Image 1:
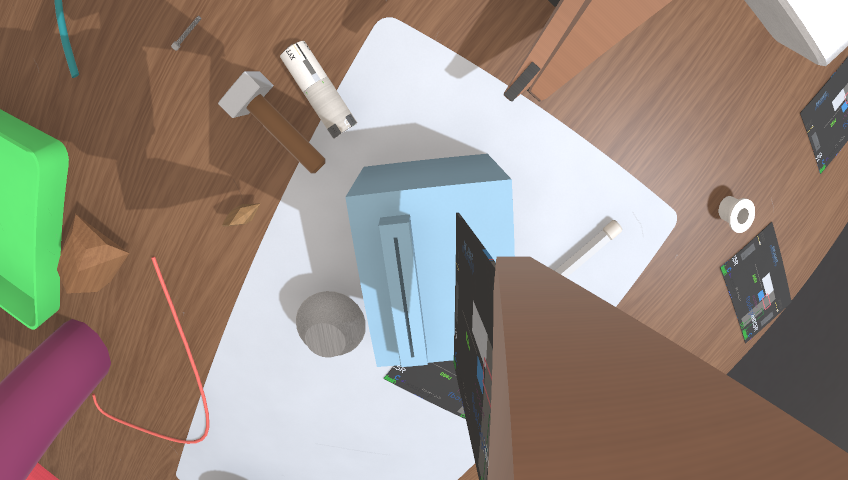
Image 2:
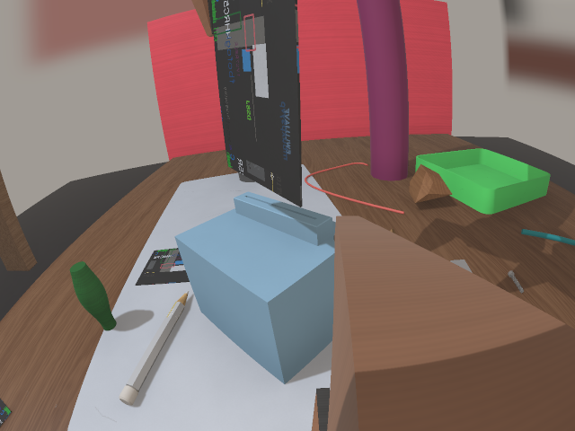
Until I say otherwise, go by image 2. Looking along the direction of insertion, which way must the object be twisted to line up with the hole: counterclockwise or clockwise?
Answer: counterclockwise
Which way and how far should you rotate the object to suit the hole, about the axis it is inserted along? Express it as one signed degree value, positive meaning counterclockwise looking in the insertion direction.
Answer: +6°
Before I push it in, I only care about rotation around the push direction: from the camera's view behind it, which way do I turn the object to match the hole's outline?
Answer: Counterclockwise
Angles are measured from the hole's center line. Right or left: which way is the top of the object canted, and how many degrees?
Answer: Right, 3 degrees
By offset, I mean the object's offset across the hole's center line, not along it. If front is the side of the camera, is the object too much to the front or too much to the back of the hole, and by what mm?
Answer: Too much to the front, 22.9 mm.
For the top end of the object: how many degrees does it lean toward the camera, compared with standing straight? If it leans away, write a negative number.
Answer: +7°
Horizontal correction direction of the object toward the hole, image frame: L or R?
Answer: R
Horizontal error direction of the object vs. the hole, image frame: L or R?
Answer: L
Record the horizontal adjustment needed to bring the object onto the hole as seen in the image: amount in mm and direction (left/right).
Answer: 6.8 mm right
